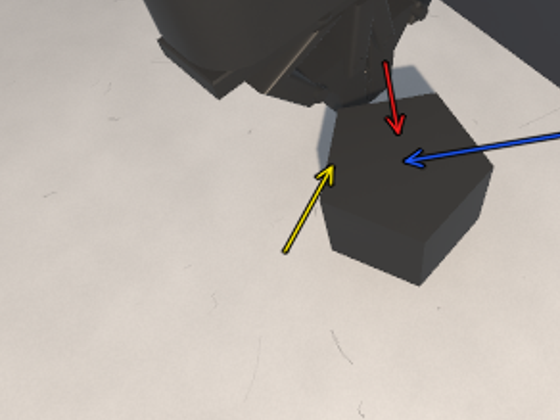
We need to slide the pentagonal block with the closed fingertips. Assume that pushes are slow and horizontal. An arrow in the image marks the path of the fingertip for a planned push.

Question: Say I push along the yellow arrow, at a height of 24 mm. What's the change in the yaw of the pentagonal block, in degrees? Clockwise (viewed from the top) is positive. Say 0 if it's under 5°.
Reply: 38
